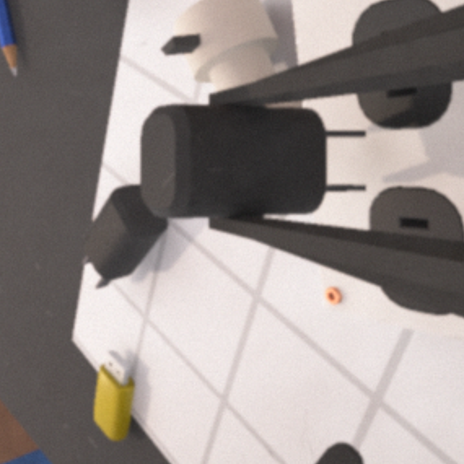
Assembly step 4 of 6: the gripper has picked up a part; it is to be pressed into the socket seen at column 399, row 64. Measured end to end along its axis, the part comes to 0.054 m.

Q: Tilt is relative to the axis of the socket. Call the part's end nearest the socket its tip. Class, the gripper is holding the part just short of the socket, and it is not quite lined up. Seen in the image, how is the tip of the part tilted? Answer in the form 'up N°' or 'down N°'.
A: down 9°

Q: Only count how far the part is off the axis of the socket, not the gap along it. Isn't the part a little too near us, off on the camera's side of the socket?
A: No

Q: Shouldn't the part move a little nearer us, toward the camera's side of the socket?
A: Yes

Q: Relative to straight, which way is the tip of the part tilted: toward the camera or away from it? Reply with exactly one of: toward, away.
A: toward

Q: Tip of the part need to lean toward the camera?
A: No

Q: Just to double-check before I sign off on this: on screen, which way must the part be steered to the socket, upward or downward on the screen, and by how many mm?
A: Upward, 20.4 mm

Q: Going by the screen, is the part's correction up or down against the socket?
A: The correction is up on the screen.

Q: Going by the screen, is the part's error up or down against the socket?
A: The error is down on the screen.
